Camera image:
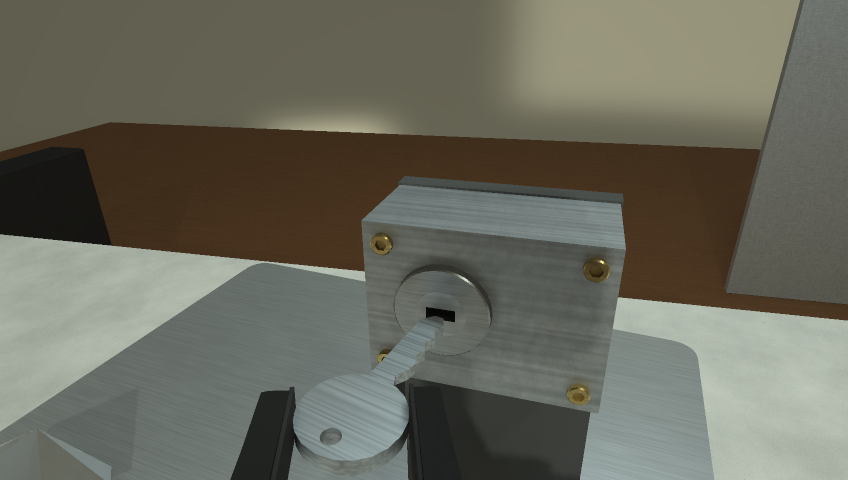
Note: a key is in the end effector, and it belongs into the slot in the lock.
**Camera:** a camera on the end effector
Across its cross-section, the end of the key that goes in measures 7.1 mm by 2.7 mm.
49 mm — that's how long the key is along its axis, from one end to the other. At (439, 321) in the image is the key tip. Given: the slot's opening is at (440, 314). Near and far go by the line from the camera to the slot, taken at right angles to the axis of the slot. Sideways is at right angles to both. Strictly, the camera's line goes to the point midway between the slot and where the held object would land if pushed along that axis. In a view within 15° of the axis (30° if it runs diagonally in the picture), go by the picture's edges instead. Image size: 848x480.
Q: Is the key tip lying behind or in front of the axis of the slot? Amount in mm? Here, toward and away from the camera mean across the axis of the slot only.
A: 1 mm behind
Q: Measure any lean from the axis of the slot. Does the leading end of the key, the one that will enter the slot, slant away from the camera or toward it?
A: toward
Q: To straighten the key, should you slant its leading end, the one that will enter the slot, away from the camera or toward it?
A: away
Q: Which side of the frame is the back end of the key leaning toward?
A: Left
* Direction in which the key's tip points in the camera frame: [0.47, -0.38, 0.80]
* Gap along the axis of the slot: 1 mm
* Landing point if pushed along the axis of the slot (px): (440, 318)
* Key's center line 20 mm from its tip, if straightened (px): (414, 370)
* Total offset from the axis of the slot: 1 mm
